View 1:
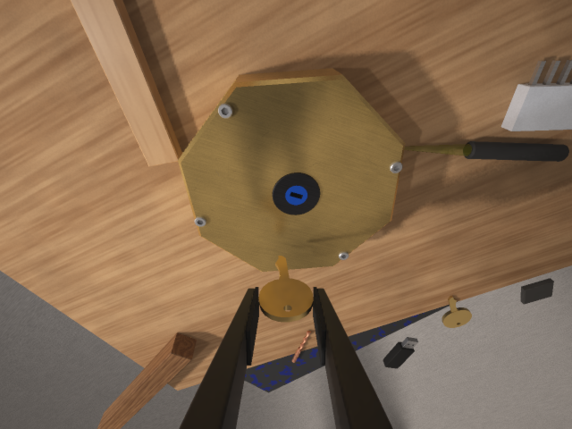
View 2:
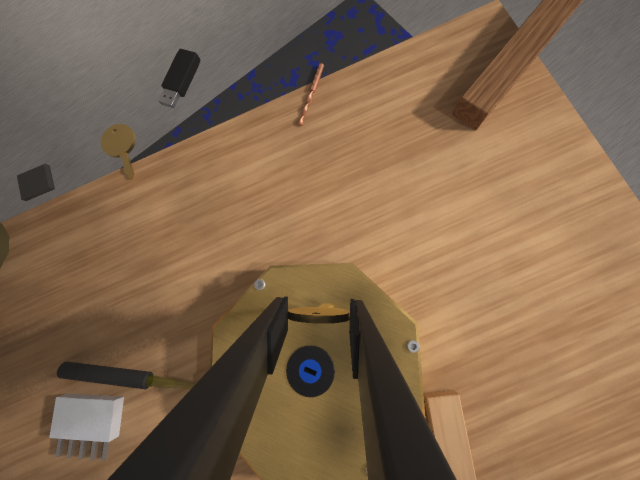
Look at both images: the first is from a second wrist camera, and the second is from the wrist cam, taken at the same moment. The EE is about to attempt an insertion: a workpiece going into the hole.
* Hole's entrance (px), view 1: (296,195)
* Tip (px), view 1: (279,257)
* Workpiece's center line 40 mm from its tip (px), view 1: (287,305)
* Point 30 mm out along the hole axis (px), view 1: (301,226)
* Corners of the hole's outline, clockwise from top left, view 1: (291,191), (303,195), (301,199), (289,195)
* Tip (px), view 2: (329,305)
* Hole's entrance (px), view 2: (310,371)
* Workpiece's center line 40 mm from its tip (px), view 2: (317,316)
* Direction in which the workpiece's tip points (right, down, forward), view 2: [0.15, 0.09, 0.98]
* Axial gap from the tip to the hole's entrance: 10.5 mm
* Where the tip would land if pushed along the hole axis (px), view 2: (330,305)
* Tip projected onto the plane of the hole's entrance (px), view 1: (279,245)
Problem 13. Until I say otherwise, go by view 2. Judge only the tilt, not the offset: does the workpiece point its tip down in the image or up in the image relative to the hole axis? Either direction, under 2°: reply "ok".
Up
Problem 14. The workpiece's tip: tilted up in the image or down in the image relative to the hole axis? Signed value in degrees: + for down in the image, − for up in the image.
-6
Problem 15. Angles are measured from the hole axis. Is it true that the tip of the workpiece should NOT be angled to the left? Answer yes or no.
no
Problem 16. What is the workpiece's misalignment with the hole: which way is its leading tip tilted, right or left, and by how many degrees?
Right, 3 degrees
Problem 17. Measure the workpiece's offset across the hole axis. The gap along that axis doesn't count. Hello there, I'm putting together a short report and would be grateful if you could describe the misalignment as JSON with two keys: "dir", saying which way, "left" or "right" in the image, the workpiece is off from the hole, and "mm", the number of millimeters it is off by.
{"dir": "right", "mm": 11.6}
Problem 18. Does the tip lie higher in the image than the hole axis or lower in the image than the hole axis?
Higher
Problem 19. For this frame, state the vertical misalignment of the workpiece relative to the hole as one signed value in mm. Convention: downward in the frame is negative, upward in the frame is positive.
+36.2 mm
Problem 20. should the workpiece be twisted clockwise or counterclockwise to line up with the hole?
clockwise
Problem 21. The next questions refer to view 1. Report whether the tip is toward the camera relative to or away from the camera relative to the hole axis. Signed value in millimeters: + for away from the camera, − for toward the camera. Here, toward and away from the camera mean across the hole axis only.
+35.6
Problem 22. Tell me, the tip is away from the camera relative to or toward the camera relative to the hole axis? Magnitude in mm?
Away, 35.6 mm
